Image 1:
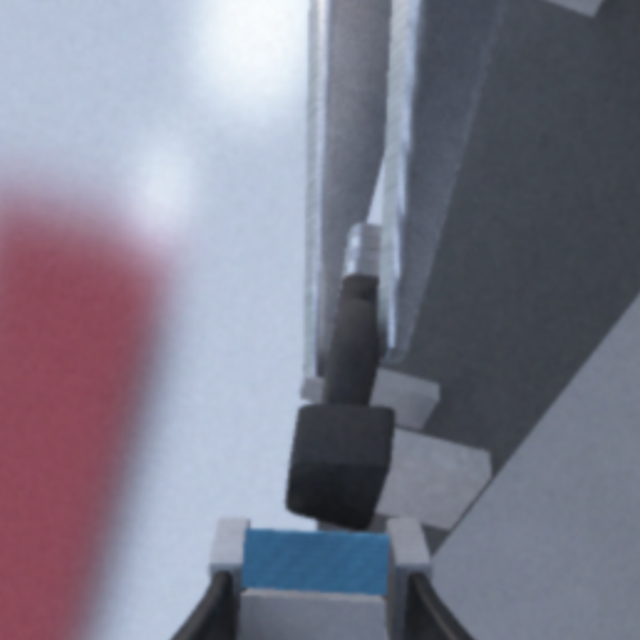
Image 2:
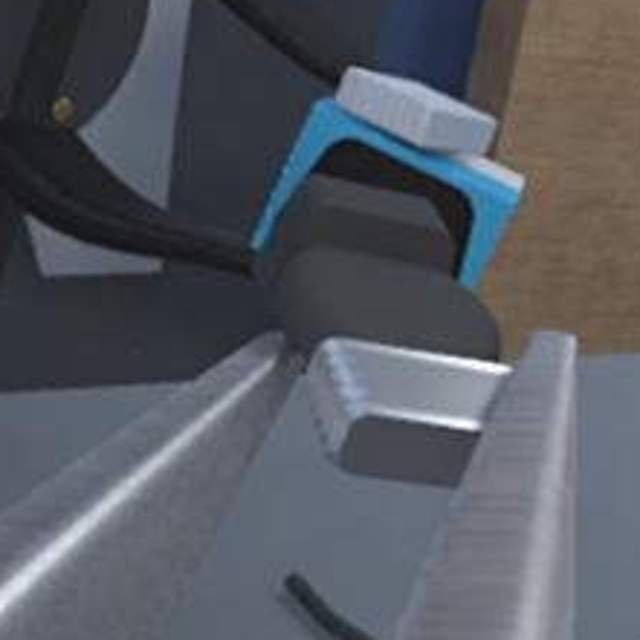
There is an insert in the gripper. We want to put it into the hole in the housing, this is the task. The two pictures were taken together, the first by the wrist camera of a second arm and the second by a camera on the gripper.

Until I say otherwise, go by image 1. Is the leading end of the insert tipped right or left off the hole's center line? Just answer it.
Left
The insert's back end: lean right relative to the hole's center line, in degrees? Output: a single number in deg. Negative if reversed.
4
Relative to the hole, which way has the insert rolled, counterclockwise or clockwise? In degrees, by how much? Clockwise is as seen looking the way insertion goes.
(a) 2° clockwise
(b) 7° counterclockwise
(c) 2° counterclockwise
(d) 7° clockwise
b
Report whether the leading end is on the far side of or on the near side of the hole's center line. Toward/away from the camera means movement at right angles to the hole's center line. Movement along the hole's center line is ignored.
Near side
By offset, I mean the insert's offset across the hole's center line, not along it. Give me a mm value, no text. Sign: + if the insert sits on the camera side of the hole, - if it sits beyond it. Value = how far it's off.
2.9
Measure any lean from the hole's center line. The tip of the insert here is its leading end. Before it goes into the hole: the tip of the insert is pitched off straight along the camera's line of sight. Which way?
Toward the lens
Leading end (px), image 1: x=332, y=495
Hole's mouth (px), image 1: x=322, y=532
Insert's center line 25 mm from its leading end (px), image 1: x=346, y=392
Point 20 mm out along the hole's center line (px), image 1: x=327, y=433
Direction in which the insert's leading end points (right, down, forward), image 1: [-0.13, 0.88, -0.45]
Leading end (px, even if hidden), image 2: x=351, y=237
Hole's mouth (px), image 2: x=380, y=225
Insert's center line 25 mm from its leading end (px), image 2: x=385, y=314
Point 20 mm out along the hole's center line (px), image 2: x=357, y=253
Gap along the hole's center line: 7.4 mm
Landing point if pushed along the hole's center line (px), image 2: x=359, y=227
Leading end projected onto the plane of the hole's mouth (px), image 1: x=331, y=533
